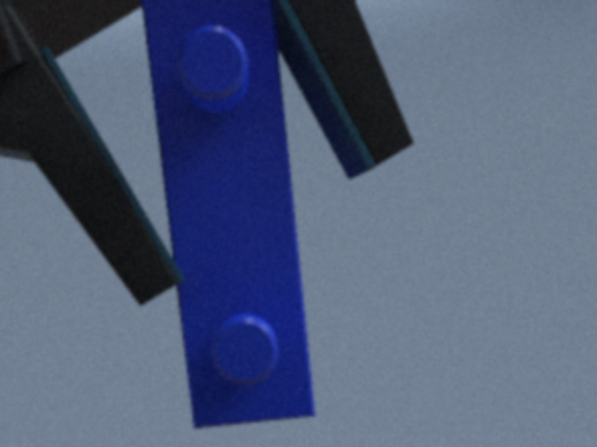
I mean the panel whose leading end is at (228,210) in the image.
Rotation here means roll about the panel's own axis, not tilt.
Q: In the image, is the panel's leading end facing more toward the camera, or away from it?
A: toward
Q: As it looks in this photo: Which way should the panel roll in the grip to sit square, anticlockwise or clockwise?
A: anticlockwise
